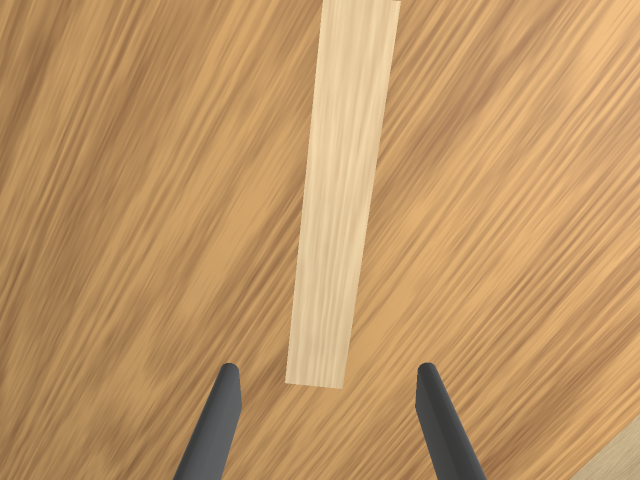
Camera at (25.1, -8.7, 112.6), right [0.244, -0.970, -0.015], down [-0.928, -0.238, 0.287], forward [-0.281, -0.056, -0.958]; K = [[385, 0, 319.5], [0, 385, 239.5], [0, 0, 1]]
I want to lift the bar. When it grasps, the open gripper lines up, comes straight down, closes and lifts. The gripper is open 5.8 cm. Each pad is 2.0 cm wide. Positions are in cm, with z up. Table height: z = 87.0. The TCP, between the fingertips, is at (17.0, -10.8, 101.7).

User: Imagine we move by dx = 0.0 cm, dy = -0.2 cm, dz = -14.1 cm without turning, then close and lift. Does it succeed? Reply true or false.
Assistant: true
